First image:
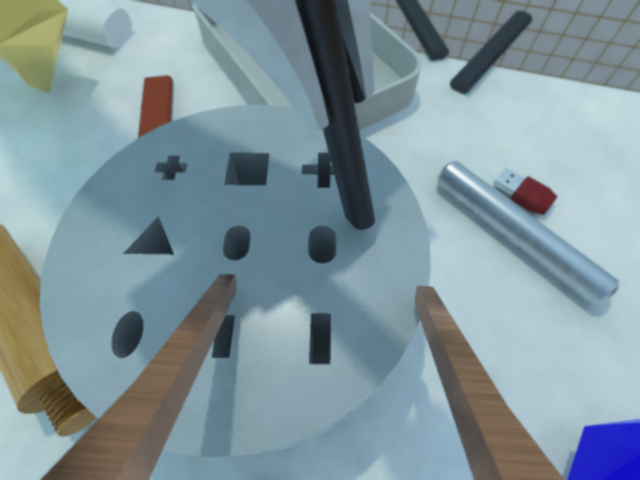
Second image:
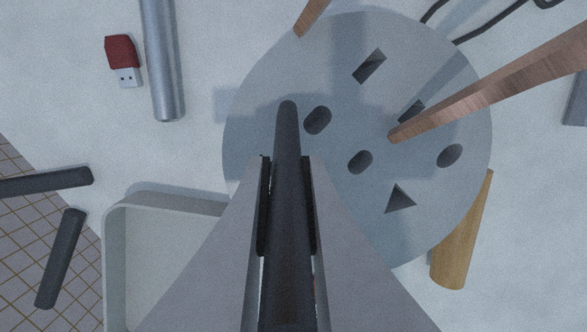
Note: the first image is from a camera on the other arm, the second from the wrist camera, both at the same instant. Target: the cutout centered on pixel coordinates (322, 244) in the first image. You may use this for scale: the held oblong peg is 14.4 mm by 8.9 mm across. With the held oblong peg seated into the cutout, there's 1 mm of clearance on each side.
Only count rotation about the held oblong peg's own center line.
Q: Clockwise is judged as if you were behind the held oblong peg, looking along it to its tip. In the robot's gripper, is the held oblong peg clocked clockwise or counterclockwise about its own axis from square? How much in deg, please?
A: clockwise, 14.7°
